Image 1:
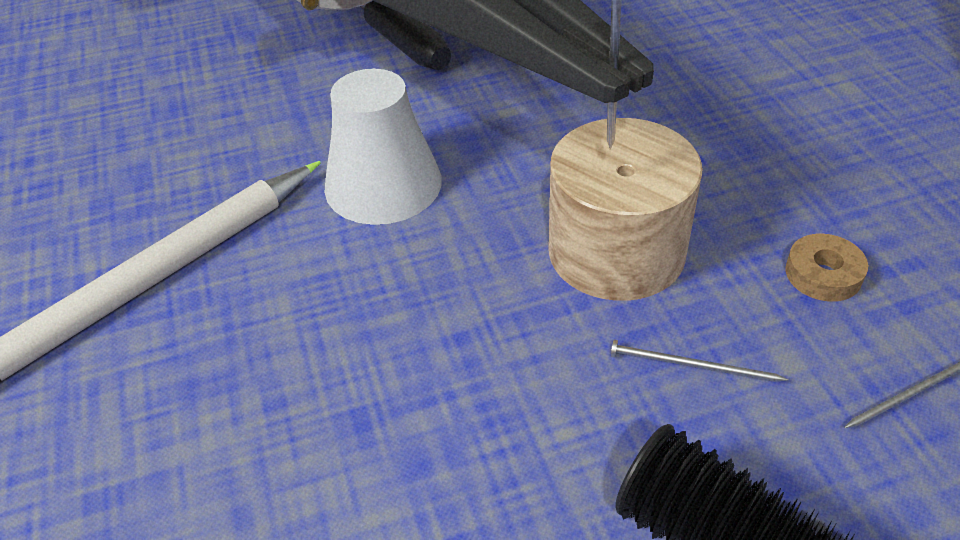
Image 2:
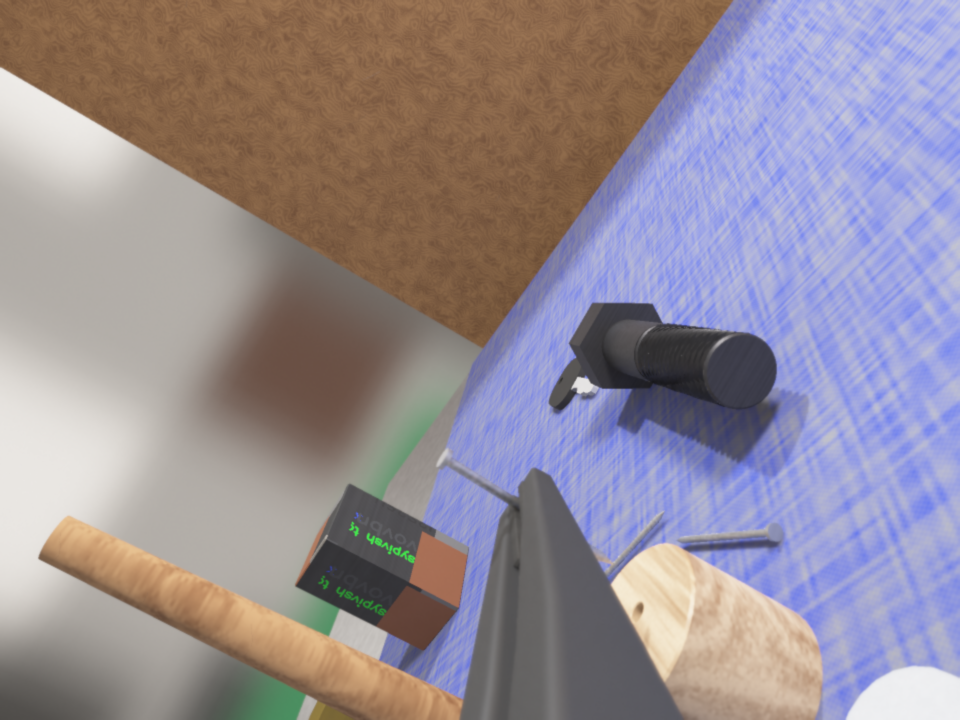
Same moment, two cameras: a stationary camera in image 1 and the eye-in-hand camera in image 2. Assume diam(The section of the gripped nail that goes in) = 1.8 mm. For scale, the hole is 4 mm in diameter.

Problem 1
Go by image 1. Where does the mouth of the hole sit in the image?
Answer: (626, 170)
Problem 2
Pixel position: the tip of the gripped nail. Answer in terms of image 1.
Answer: (610, 149)
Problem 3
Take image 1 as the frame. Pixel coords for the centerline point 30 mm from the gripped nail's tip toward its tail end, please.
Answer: (615, 30)
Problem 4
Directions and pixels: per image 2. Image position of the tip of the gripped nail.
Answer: (613, 564)
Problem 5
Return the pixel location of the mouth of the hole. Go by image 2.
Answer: (636, 612)
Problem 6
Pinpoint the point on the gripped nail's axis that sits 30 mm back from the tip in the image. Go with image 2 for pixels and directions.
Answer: (482, 482)
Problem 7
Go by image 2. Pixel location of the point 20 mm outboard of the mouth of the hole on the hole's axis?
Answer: (549, 565)
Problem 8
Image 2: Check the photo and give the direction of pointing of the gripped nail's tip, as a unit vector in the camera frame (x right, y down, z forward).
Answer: [0.82, 0.54, 0.16]
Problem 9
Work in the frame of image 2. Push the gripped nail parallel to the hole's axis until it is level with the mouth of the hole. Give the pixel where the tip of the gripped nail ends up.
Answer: (655, 587)
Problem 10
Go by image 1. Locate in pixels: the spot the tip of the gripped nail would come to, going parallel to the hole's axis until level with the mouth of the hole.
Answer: (607, 182)
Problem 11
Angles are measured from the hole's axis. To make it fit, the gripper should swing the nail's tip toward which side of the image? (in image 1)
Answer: Left
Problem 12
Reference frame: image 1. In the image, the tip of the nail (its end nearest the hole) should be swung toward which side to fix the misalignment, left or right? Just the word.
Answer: left
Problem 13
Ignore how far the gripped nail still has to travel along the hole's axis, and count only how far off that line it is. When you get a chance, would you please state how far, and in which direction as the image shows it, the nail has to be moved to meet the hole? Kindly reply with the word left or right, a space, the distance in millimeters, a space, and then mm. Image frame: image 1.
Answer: right 3.9 mm
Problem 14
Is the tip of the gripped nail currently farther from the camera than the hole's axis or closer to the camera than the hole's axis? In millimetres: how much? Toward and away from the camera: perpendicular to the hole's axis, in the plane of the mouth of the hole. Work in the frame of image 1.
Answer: Closer, 4.9 mm
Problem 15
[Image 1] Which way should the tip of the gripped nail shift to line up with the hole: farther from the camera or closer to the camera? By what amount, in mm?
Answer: Farther, 4.9 mm
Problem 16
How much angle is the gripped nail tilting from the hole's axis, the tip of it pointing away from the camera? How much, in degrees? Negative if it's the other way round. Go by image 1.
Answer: +3
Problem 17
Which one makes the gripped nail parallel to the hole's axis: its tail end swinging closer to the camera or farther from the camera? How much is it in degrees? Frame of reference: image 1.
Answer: Farther, 3 deg
